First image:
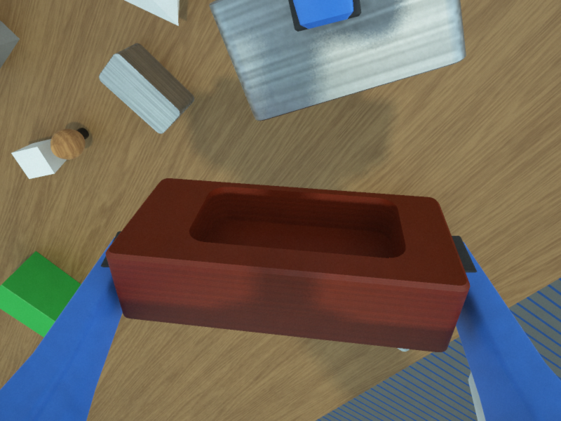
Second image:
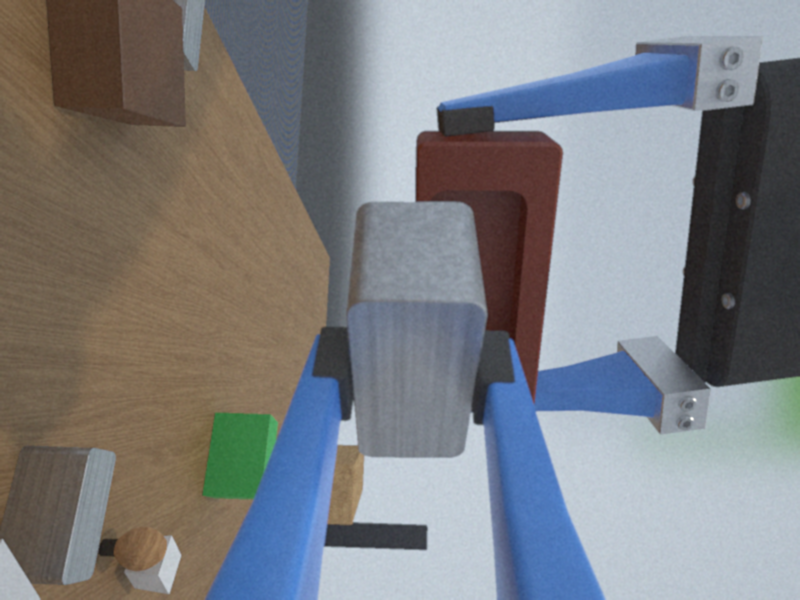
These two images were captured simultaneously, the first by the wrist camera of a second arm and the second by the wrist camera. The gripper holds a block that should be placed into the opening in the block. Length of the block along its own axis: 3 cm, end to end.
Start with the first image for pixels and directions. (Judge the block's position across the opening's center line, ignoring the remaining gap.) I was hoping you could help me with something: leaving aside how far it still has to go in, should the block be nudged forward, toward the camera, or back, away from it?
forward

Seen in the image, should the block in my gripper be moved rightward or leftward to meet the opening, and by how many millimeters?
Leftward, 11.9 mm

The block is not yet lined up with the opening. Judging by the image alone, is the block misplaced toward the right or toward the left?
Toward the right

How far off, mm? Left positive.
-11.9 mm

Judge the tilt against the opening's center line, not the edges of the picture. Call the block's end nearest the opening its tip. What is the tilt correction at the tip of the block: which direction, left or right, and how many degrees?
Left, 20°

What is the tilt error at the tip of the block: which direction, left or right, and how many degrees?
Right, 20°
